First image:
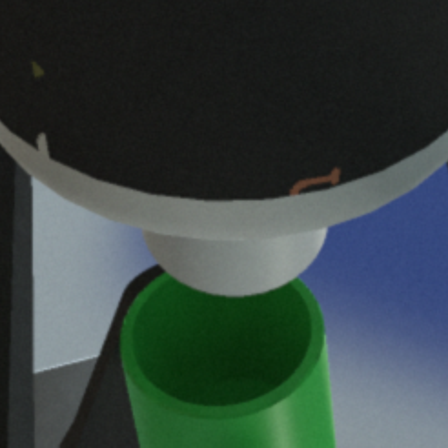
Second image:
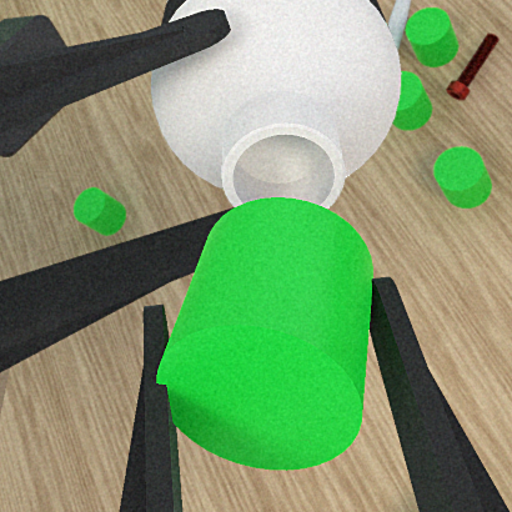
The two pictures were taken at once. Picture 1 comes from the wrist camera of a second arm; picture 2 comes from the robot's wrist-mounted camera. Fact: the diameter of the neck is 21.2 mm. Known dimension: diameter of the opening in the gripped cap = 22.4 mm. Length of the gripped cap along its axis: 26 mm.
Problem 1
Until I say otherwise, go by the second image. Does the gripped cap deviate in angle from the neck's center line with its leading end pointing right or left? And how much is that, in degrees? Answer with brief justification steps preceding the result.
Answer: Leading end at [287, 266]
20 mm back along its center line: [265, 364]
If it were straight, that would be at [296, 366]
The difference has a component of 30.6 px left
At about 7.76 px/mm, that's 30.6 / 7.76 = 3.9 mm
Its rear end leans asin(3.9 / 20) = 11° that way, so its leading end points right
=> 11 deg right
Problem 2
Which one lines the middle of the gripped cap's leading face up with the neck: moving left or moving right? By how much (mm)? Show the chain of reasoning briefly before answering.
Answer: Leading end at [287, 266], neck at [283, 178]
Gap along the axis ≈ 20.6 mm
Pushed straight on, it lands at [280, 189]
Its miss has a component of 4.0 px left
Scale that way ≈ 5.82 px/mm
Offset = 4.0 / 5.82 = 0.7 mm
=> 0.7 mm right
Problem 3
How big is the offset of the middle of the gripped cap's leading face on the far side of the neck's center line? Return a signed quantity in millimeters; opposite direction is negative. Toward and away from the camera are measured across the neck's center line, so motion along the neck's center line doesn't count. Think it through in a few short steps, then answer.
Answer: The second image: leading end at [287, 266], neck at [283, 178]
The first image: leading end at [221, 328], neck at [233, 215]
Let g be the gap along the axis, d the offset away from the second image's camera, and s the offset to the right in the second image
s ≈ -0.7 mm
In the second image it looks 13.2 mm out along the axis: 0.55 g + 0.83 d = 13.2
In the first image it looks -1.9 mm across the axis (right is positive): -0.95 d - 0.32 s = -1.9
Solving: g = 20.6 mm, d = 2.2 mm
=> 2.2
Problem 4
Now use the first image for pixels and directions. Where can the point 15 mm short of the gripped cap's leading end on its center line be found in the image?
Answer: [233, 411]
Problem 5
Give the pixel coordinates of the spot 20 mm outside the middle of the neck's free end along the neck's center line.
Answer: [236, 316]
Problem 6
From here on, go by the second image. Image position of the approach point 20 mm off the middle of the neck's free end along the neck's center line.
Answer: [290, 251]
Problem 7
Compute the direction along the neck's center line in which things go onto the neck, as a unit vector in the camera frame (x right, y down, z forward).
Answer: [0.03, -0.55, 0.84]
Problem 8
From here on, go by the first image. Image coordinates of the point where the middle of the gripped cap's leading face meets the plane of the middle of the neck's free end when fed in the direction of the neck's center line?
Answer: [216, 225]
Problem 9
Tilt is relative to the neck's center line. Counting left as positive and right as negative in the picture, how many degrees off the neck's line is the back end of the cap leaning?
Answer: -5°
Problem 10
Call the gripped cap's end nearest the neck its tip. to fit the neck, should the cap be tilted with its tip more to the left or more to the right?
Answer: right
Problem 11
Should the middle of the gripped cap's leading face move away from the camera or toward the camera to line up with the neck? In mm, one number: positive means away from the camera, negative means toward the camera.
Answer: 1.4
